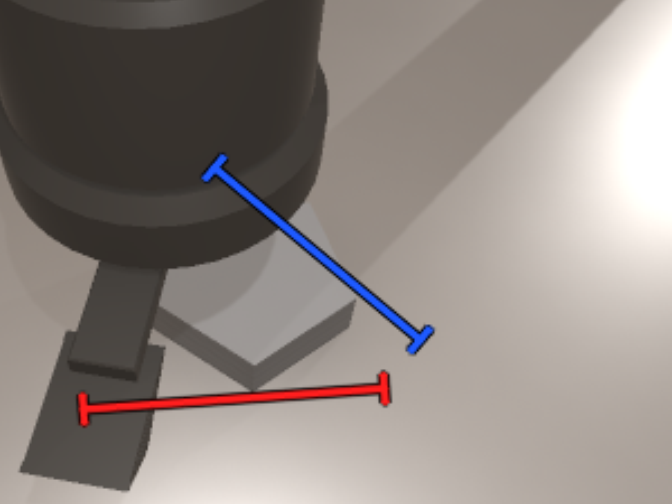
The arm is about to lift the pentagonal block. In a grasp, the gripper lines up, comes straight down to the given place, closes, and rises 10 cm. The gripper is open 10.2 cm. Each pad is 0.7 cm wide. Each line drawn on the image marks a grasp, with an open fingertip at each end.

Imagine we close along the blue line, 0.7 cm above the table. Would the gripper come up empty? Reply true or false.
true
